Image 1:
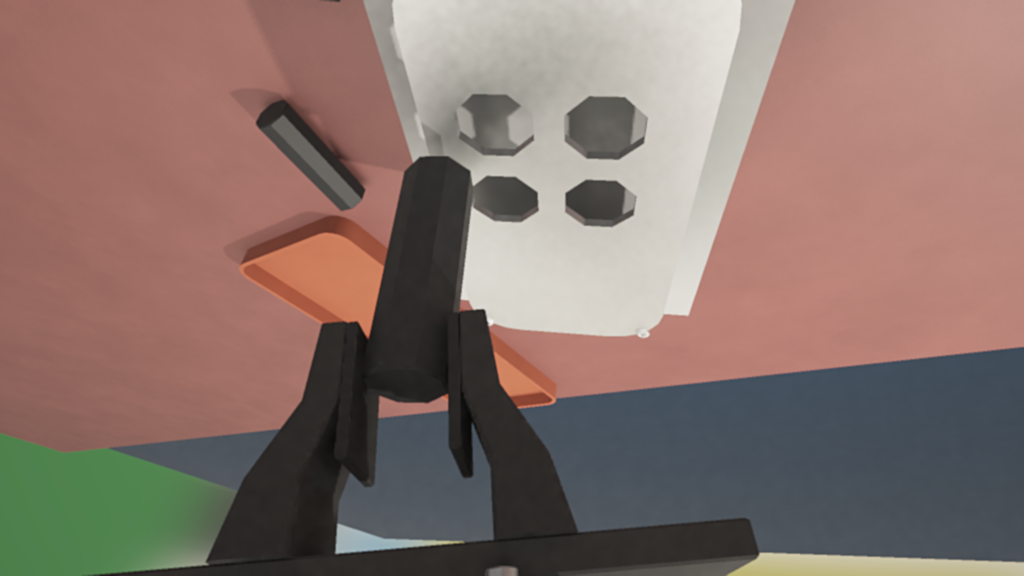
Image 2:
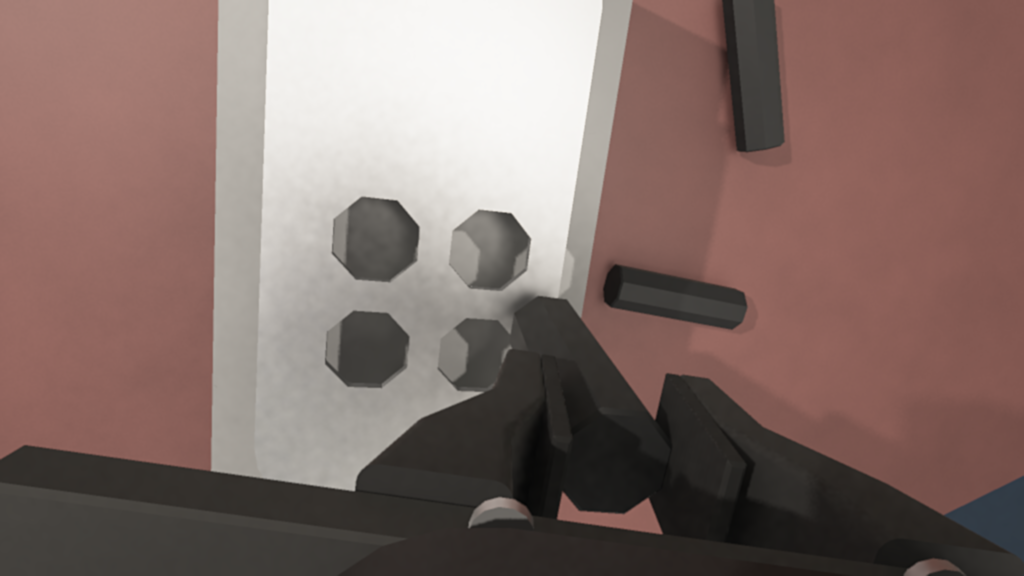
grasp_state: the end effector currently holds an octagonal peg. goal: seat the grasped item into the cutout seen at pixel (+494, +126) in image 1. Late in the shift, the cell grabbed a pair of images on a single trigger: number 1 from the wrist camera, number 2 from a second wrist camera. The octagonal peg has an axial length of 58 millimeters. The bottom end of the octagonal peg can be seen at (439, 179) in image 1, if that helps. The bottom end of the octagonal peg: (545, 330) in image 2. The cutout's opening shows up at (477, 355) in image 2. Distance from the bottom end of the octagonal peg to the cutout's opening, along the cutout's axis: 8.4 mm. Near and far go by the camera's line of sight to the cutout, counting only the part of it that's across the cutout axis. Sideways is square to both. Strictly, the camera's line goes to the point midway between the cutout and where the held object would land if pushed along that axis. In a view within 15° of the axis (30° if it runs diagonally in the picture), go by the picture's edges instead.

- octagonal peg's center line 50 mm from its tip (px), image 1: (411, 350)
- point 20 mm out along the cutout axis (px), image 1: (481, 186)
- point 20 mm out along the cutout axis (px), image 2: (490, 388)
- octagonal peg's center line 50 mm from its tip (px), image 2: (599, 435)
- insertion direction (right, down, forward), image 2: [-0.20, -0.24, 0.95]
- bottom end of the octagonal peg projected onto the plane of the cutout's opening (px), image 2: (537, 319)
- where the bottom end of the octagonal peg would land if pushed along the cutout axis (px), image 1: (446, 156)
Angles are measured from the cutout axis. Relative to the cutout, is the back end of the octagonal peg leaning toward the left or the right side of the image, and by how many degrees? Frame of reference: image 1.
Toward the right side, 4.3 degrees
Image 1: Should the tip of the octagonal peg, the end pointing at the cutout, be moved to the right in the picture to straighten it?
Yes
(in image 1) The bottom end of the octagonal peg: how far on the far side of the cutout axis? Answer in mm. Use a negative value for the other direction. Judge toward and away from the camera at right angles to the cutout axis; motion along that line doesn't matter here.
+14.4
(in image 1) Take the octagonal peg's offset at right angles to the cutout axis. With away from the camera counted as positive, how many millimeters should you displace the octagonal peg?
-14.4 mm
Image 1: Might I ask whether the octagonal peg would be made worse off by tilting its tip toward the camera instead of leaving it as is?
No
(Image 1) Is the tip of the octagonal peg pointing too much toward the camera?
No
